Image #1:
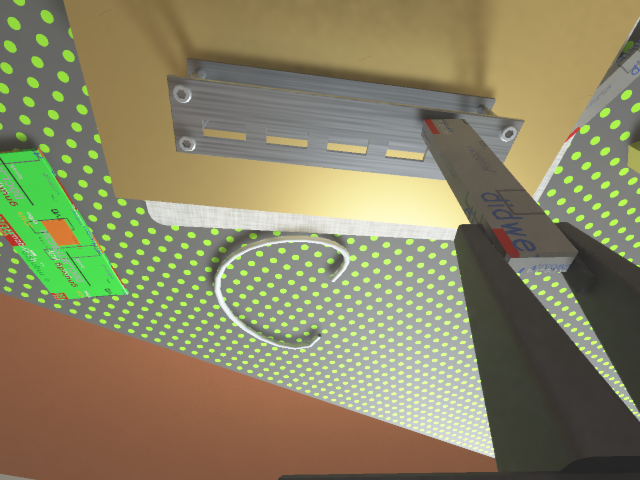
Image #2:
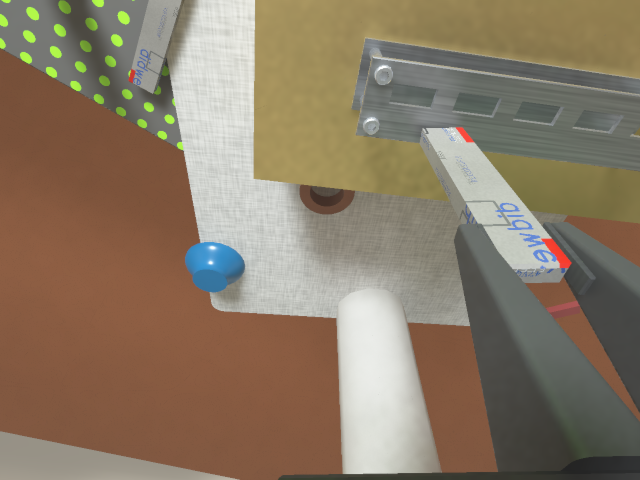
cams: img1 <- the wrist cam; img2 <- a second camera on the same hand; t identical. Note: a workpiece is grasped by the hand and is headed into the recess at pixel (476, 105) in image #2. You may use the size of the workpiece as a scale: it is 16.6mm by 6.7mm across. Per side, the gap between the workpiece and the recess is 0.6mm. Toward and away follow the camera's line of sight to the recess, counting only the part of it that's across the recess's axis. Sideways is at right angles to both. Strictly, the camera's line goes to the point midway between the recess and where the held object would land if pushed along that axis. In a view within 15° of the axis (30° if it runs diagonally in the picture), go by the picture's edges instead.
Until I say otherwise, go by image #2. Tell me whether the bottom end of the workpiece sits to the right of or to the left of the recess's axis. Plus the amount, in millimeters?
Left, 17.2 mm
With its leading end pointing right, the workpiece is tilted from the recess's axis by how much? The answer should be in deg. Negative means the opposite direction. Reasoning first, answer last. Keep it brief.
Leading end at (440, 134)
50 mm back along its center line: (483, 201)
If it were straight, that would be at (479, 204)
The difference has a component of 5.4 px right
At about 3.47 px/mm, that's 5.4 / 3.47 = 1.6 mm
Its rear end leans asin(1.6 / 50) = 2° that way, so its leading end points left
Final answer: -2
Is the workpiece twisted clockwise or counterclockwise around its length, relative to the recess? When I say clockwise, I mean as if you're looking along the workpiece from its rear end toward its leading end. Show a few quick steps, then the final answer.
Across its leading end, its midline runs from (422, 135) to (457, 134)
Matched to the recess, that would run from (423, 132) to (456, 136)
So it's rolled about 8° counterclockwise
Final answer: Counterclockwise
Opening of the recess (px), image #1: (406, 151)
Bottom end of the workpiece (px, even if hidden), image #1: (441, 126)
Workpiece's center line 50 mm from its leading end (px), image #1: (487, 191)
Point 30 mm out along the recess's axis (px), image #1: (424, 186)
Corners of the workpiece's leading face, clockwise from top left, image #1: (425, 120), (461, 120), (458, 131), (422, 132)
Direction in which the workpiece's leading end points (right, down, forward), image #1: [-0.01, -0.64, 0.77]
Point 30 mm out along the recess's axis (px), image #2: (505, 138)
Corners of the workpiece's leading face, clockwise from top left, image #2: (423, 129), (459, 128), (456, 140), (421, 140)
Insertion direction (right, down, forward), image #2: [0.01, -0.66, 0.75]
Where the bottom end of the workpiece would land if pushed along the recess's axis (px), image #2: (439, 133)
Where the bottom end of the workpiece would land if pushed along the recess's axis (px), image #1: (440, 124)
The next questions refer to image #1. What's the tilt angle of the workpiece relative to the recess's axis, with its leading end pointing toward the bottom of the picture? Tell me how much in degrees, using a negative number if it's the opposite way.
-2
